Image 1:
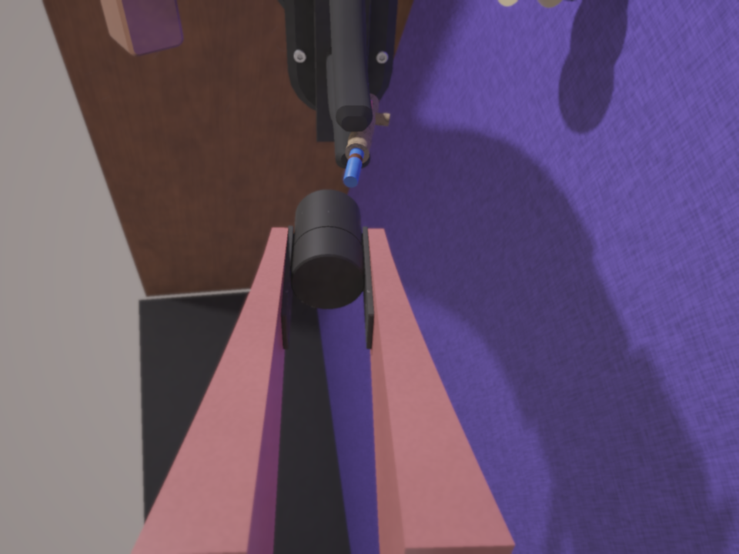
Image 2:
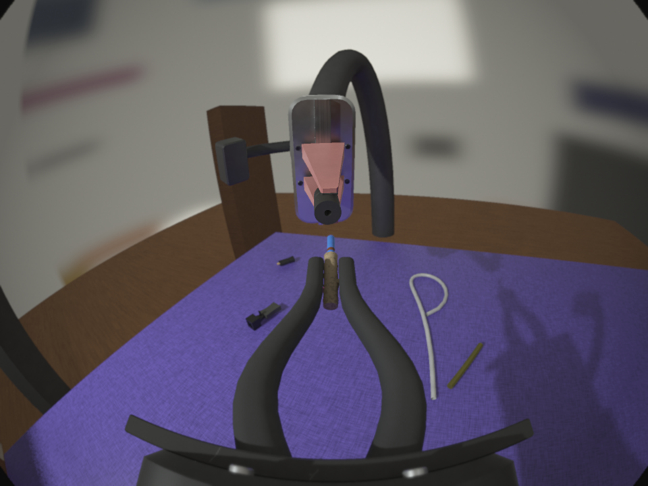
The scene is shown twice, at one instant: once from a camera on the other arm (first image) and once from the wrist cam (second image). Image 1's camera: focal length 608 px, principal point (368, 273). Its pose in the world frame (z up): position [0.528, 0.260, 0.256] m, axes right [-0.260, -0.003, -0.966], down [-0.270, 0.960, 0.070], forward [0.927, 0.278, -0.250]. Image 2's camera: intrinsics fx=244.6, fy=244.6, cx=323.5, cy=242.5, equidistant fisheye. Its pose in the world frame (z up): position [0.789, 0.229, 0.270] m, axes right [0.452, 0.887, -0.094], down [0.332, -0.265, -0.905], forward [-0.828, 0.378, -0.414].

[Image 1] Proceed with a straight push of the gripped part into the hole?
Not yet. Swing the gripped part's tail end 9° left and 4° away from the camera, pivoting on its tip. Shift the gripped part 6 mm left and 1 mm toward the camera. Then push it straight in.
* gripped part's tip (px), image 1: (350, 181)
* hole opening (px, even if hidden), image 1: (328, 217)
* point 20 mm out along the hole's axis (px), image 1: (328, 172)
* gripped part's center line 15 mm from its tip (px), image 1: (357, 149)
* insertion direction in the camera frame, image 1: [0.05, 0.66, -0.75]
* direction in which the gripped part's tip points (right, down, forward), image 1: [-0.12, 0.70, -0.71]
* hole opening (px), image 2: (327, 213)
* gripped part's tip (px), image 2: (331, 237)
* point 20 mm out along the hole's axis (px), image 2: (330, 231)
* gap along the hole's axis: 17 mm
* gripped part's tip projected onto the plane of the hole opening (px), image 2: (329, 221)
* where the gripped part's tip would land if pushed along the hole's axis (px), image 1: (352, 219)
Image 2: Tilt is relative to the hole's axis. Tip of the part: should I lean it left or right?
Left.
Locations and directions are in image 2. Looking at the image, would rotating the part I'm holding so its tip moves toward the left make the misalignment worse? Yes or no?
No
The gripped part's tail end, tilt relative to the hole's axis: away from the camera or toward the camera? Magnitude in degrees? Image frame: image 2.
9° away
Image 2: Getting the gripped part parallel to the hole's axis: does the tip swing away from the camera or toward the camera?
away
